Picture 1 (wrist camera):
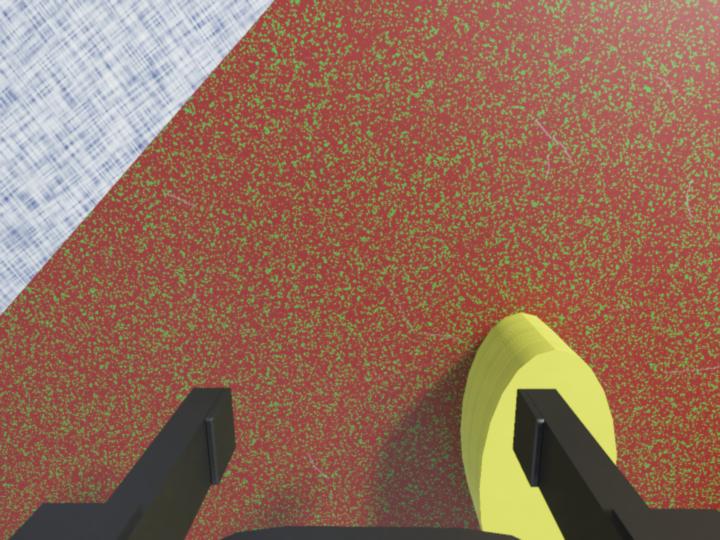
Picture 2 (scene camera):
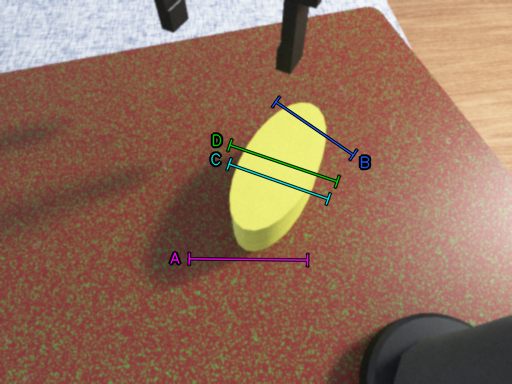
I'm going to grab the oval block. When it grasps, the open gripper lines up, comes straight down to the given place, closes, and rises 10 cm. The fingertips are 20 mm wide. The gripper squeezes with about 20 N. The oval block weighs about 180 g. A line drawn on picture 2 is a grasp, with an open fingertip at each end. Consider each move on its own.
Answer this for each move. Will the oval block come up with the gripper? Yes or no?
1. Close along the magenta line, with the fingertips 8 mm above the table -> No
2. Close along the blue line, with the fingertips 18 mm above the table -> No
